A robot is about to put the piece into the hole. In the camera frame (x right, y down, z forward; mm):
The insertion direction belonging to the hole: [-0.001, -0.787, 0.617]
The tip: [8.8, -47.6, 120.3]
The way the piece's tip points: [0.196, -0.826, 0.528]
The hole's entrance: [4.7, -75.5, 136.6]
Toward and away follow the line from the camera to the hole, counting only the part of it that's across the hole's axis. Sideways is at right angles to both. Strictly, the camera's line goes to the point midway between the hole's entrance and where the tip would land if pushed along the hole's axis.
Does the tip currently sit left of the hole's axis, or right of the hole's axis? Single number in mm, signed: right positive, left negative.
4
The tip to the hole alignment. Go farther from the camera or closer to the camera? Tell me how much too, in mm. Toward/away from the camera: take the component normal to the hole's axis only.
closer, 5 mm
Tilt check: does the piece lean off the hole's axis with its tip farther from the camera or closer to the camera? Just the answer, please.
closer
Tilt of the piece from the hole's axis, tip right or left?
right
